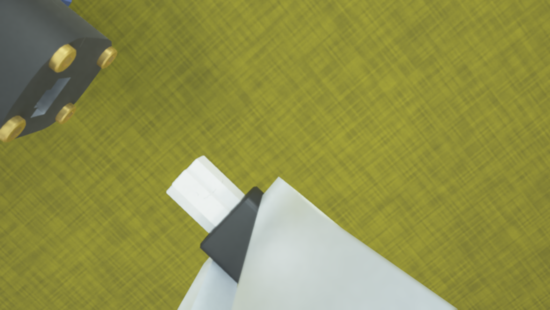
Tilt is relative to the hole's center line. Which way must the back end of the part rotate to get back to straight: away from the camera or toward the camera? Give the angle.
Away from the camera, 6°
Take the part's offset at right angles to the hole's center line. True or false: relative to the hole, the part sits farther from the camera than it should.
False
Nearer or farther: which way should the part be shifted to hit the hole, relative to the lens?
Farther
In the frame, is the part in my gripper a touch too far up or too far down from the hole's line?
up
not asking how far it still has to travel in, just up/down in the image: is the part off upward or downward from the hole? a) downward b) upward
b
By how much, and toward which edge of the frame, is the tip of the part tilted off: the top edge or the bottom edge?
6° toward the top edge
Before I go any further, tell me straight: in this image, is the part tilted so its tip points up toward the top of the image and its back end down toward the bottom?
Yes
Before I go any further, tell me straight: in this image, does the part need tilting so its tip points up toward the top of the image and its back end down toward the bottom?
No
